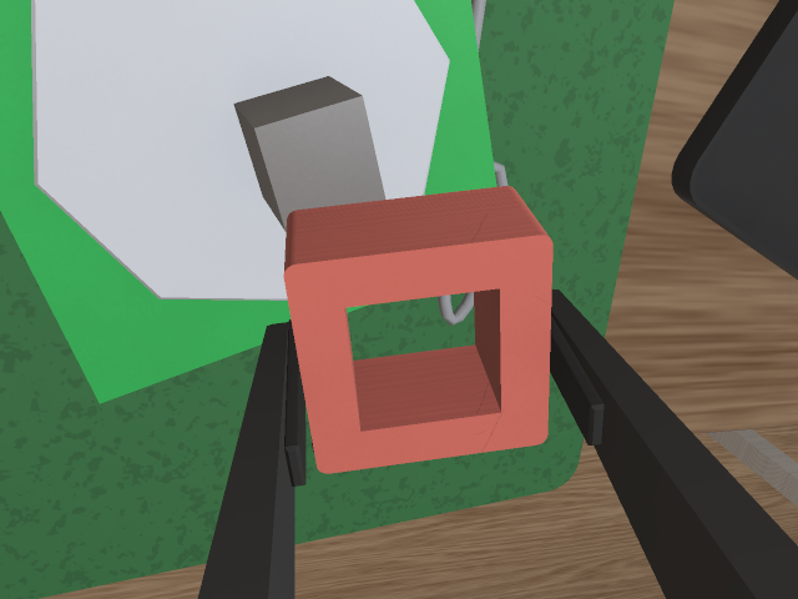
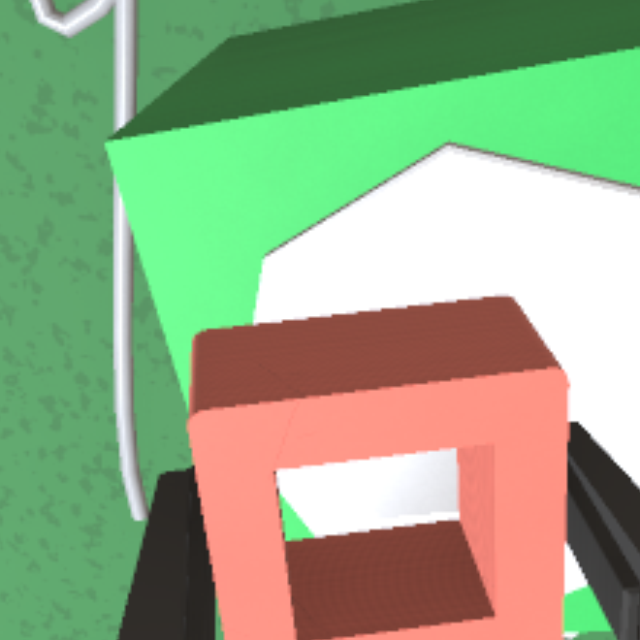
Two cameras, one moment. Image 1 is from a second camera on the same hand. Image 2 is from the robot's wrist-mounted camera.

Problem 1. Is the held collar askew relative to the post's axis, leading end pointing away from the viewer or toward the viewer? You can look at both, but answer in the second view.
away
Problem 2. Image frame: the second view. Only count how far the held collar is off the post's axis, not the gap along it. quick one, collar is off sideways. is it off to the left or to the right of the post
to the left
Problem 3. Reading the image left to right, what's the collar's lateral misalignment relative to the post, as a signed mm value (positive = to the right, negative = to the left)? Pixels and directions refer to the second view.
-9.3 mm
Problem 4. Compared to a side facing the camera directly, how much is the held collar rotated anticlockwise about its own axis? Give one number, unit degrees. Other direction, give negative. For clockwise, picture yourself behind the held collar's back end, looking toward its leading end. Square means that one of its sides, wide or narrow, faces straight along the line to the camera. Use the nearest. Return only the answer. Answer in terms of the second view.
-9
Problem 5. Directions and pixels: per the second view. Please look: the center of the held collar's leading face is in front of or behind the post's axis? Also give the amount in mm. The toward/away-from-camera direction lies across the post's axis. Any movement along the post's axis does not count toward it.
in front, 16.9 mm
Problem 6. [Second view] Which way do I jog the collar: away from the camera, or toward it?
away
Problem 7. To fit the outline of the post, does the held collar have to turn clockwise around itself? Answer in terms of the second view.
no
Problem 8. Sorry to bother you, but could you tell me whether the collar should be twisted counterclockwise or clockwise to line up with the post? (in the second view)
Counterclockwise
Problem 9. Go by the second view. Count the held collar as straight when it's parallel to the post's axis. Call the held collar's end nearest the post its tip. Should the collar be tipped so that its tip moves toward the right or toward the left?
Its tip should move toward the right.
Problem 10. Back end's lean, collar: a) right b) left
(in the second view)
a
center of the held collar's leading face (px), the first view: (410, 299)
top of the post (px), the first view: (323, 165)
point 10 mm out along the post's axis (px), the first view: (337, 179)
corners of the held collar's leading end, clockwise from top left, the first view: (285, 210), (516, 183), (516, 374), (316, 400)
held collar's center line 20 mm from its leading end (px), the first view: (426, 359)
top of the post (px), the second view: (432, 456)
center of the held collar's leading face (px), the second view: (366, 454)
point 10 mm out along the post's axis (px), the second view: (428, 491)
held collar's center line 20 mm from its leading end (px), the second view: (389, 542)
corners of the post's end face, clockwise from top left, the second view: (351, 403), (493, 387), (511, 507), (377, 518)
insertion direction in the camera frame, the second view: [0.13, -0.51, 0.85]
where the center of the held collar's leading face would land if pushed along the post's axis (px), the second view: (389, 352)
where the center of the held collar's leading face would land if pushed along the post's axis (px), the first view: (361, 243)
